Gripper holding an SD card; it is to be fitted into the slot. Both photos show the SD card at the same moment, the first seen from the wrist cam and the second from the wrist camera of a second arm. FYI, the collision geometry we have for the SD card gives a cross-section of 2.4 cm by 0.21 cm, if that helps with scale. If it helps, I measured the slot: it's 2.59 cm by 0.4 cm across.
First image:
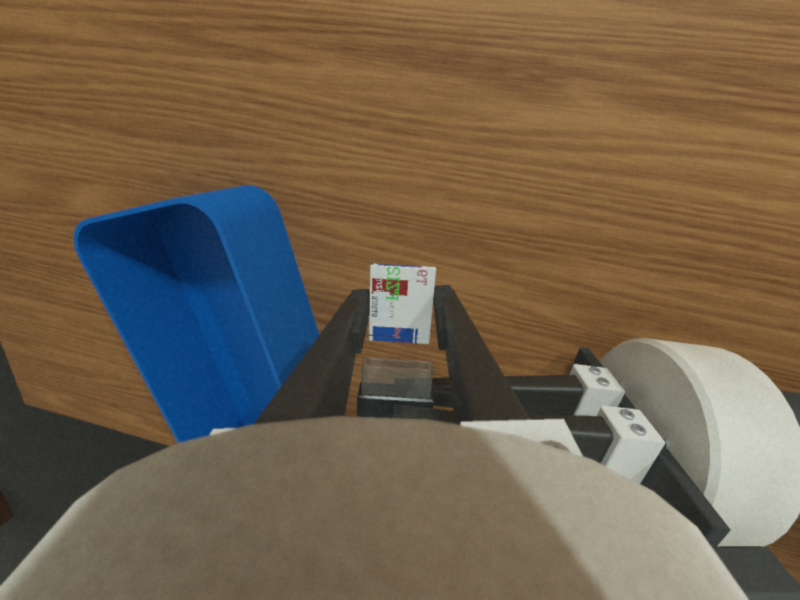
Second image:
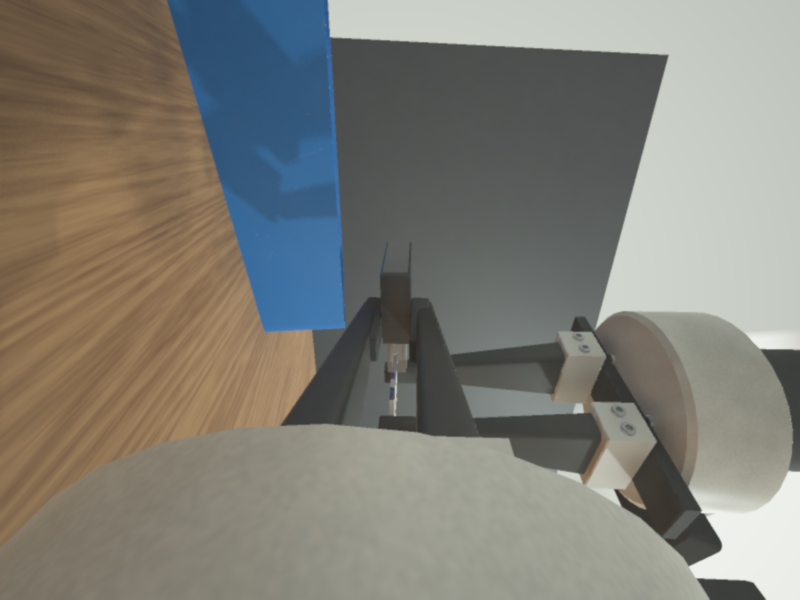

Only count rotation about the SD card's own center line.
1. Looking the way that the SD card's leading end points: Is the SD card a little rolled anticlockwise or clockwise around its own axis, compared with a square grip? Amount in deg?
0°
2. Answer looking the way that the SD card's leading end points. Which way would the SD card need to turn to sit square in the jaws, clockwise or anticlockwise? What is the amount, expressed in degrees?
0°
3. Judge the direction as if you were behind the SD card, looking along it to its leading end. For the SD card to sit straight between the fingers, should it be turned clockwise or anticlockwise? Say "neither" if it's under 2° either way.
neither
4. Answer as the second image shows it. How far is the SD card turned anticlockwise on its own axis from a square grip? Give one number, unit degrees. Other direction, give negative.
0
